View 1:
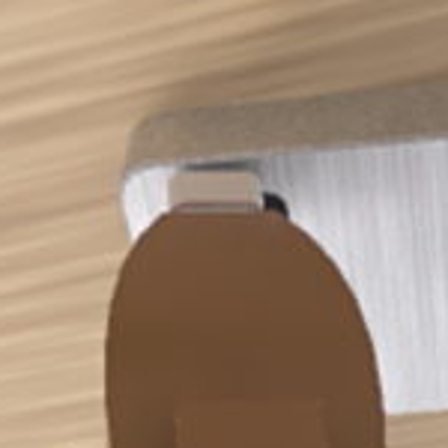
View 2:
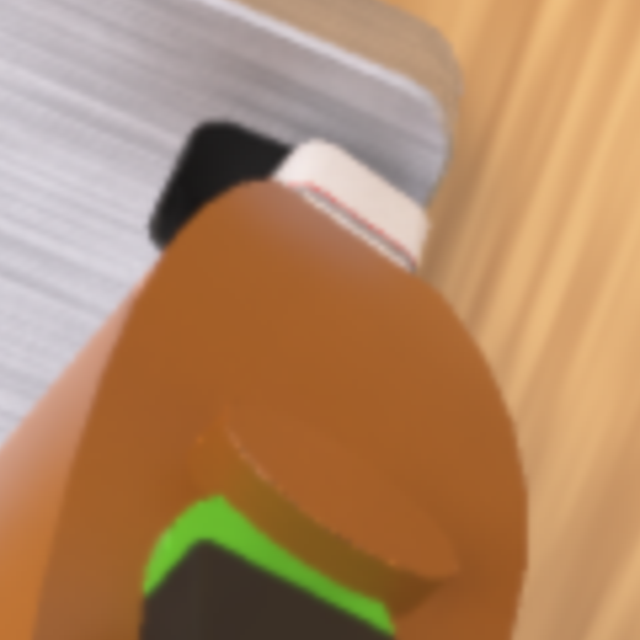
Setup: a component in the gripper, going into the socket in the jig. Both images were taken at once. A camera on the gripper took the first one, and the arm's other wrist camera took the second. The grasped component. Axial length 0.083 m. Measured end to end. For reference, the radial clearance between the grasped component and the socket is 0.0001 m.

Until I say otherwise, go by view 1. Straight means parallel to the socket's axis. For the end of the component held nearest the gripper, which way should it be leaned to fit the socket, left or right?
left
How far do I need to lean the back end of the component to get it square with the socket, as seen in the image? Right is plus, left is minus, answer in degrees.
-7.3°
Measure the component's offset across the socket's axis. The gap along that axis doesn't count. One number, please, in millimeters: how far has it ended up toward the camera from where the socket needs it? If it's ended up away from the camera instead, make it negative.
+5.6 mm
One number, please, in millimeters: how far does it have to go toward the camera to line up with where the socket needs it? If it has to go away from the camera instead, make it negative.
-5.6 mm
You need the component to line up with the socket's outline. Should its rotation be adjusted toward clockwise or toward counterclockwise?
It should be adjusted toward counterclockwise.
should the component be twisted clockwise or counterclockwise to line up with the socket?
counterclockwise
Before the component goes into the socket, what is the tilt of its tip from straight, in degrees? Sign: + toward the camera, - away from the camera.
+2.4°
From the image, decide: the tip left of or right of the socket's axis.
left
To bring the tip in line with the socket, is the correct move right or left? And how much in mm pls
right, 4.5 mm
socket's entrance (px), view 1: [242, 235]
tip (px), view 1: [212, 206]
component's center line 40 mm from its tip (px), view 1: [232, 426]
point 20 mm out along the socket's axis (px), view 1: [234, 331]
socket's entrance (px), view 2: [247, 211]
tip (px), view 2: [333, 222]
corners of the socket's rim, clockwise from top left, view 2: [205, 115], [351, 179], [287, 302], [145, 242]
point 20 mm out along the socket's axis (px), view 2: [217, 339]
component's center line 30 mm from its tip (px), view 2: [252, 449]
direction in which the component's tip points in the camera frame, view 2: [0.24, -0.63, 0.74]
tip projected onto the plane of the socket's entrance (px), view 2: [334, 213]
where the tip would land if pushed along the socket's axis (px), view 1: [213, 199]
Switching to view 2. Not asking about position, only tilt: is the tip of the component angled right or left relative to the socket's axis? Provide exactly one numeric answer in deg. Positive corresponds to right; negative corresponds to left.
+5.4
